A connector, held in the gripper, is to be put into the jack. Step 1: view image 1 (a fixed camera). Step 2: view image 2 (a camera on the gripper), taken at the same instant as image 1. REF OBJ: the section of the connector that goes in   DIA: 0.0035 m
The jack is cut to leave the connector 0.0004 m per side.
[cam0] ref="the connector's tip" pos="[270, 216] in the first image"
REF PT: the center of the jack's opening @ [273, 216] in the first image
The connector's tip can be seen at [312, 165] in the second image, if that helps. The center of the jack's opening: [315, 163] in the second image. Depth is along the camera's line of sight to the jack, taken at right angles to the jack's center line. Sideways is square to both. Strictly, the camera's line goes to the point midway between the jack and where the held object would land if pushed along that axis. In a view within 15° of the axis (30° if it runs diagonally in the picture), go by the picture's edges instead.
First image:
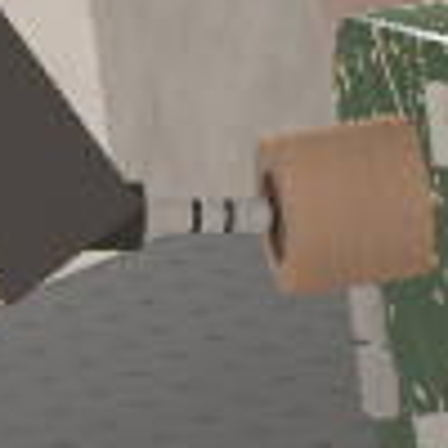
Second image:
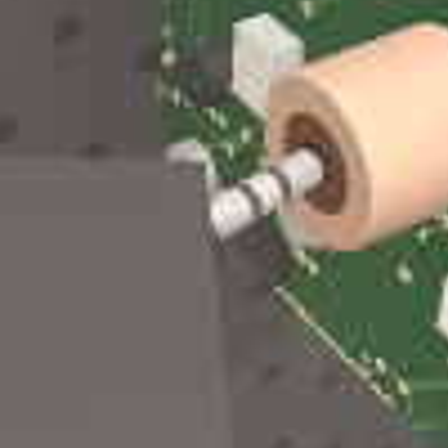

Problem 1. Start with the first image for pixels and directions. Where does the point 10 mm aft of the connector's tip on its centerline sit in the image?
[177, 216]
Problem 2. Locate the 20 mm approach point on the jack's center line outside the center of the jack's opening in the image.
[88, 246]
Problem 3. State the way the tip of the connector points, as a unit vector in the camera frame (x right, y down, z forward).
[0.99, -0.01, 0.16]
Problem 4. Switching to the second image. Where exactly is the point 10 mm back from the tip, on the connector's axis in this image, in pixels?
[228, 212]
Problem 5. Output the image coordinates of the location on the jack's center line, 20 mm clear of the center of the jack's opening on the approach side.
[117, 238]
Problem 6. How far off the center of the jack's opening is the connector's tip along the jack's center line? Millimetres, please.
0 mm
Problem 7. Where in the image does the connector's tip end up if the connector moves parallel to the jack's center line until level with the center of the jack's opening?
[315, 163]
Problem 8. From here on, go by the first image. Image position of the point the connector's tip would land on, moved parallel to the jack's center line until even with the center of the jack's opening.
[273, 215]
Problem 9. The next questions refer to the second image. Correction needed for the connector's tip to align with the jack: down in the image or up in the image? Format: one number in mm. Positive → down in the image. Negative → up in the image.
0
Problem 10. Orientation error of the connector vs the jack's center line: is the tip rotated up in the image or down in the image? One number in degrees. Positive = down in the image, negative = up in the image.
-7
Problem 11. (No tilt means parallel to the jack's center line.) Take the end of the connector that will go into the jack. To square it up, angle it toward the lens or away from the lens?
Toward the lens
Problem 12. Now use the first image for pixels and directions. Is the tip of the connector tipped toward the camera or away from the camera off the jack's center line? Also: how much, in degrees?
Away, 1°
